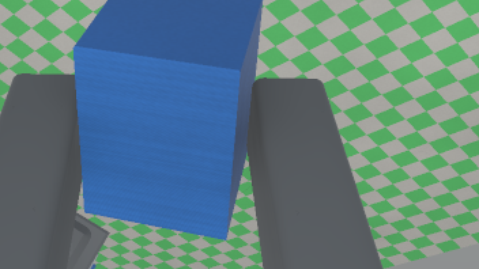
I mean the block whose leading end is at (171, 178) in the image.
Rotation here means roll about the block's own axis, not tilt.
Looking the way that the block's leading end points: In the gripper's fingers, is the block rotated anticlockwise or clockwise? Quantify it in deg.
Clockwise, 14 deg
